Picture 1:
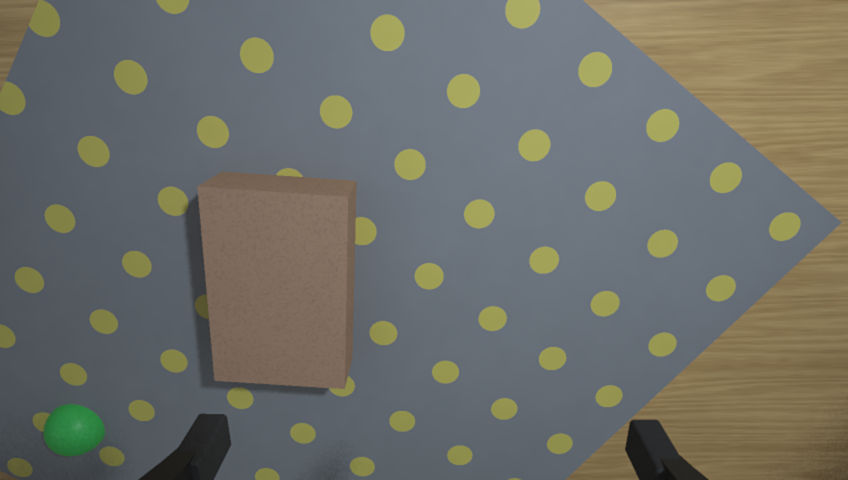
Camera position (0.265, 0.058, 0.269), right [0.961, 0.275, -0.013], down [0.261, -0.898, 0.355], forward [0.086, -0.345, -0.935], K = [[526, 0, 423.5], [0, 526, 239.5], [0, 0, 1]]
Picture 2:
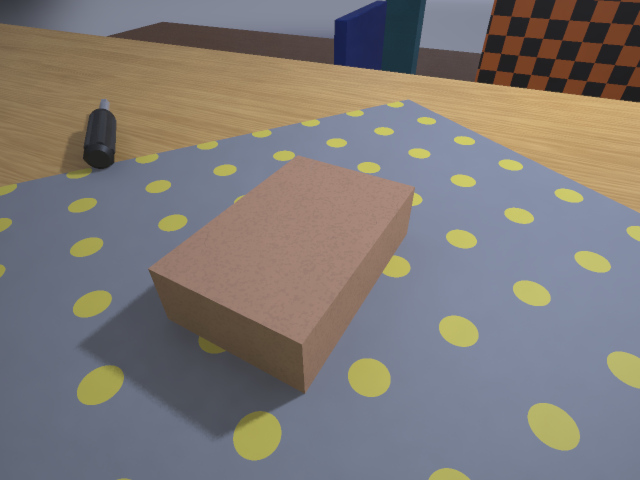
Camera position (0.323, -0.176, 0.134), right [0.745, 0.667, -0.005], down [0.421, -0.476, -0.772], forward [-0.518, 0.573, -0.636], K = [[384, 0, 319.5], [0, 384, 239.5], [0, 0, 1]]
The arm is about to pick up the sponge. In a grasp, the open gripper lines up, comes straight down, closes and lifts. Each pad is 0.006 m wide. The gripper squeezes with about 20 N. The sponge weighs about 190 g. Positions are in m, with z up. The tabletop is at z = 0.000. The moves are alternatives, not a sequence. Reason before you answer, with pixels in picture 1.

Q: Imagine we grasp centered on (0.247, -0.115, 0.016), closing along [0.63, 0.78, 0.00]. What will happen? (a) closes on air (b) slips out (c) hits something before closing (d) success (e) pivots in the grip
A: Open fingertips: (254, 386) and (377, 308)
Their height above the table: 0.016 m
Way in: clear.
The fingers overlap it by 0.015 m from their tips.
They meet a corner or a slope.
That's too steep for friction to hold.
Answer: b

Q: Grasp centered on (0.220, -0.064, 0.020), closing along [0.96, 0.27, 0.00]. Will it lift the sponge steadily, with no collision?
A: Open fingertips: (195, 258) and (367, 259)
Their height above the table: 0.020 m
Way in: clear.
The fingers overlap it by 0.011 m from their tips.
Width at the pads: 0.070 m
Once gripped, the pads press on it head-on.
Weight: about 190 g
Center of mass: (284, 282), 0.016 m horizontally from the middle of where it's gripped
The pads can hold that.
Answer: Yes.

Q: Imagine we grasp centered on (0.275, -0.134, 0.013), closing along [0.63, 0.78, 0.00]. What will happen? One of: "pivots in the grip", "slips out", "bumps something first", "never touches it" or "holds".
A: Open fingertips: (296, 419) and (417, 347)
Their height above the table: 0.013 m
Way in: clear.
Between the pads: nothing. They close 0.007 m to the side of it.
Answer: never touches it

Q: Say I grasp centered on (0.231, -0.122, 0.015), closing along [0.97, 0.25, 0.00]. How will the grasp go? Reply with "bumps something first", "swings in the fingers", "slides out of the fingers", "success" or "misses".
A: Open fingertips: (206, 348) and (364, 353)
Their height above the table: 0.015 m
Way in: clear.
The fingers overlap it by 0.016 m from their tips.
Width at the pads: 0.070 m
Once gripped, the pads press on it head-on.
Weight: about 190 g
Center of mass: (284, 282), 0.043 m horizontally from the middle of where it's gripped
The pads can hold that.
Answer: success

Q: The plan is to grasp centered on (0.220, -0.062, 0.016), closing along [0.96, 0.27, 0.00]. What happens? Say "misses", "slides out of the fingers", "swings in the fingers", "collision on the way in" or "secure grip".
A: Open fingertips: (198, 250) and (368, 252)
Their height above the table: 0.016 m
Way in: clear.
The fingers overlap it by 0.015 m from their tips.
Width at the pads: 0.070 m
Once gripped, the pads press on it head-on.
Weight: about 190 g
Center of mass: (284, 282), 0.018 m horizontally from the middle of where it's gripped
The pads can hold that.
Answer: secure grip

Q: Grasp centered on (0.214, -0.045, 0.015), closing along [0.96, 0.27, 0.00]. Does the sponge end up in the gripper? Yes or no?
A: Open fingertips: (192, 218) and (366, 220)
Their height above the table: 0.015 m
Way in: clear.
The fingers overlap it by 0.015 m from their tips.
Width at the pads: 0.070 m
Once gripped, the pads press on it head-on.
Weight: about 190 g
Center of mass: (284, 282), 0.035 m horizontally from the middle of where it's gripped
The pads can hold that.
Answer: Yes
